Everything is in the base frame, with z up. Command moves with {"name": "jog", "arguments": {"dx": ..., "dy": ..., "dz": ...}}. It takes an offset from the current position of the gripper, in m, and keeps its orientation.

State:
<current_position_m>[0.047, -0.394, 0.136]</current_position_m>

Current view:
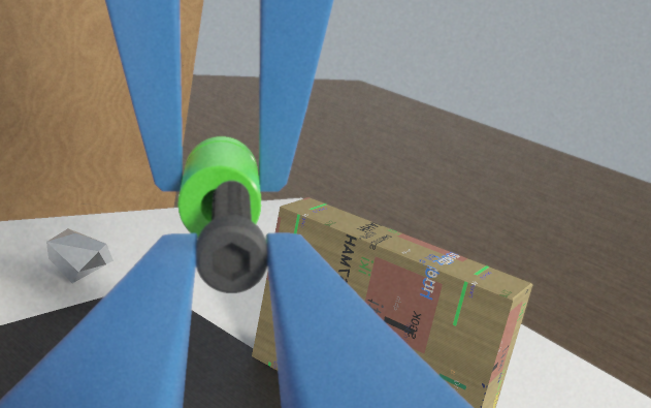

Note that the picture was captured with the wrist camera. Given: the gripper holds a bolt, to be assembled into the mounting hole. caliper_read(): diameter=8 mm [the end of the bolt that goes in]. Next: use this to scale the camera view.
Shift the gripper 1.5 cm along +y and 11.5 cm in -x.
{"name": "jog", "arguments": {"dx": -0.115, "dy": 0.015, "dz": 0.000}}
